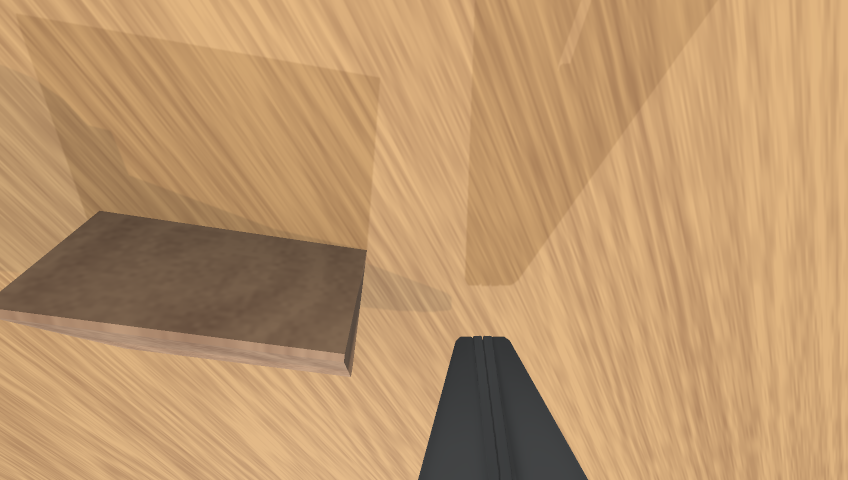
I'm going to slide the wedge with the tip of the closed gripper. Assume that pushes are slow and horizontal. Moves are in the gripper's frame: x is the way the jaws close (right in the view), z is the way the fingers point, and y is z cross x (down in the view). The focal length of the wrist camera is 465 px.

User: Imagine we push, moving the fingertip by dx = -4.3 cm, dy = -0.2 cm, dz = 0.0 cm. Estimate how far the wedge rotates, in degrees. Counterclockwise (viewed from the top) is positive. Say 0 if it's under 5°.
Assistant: -8

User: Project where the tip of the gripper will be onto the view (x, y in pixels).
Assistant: (294, 338)
